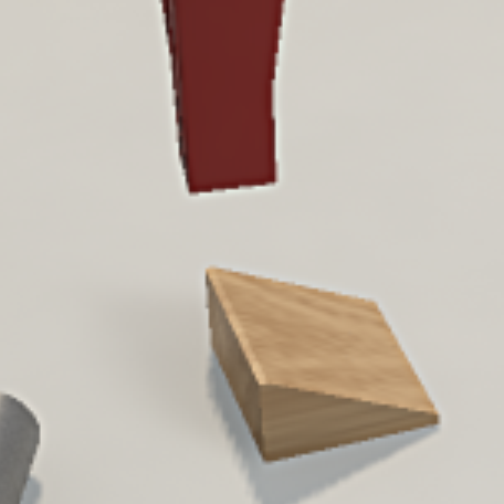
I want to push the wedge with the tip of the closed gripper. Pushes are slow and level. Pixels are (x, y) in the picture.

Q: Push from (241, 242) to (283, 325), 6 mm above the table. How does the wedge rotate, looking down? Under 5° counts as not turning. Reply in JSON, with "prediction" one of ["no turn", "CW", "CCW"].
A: {"prediction": "no turn"}
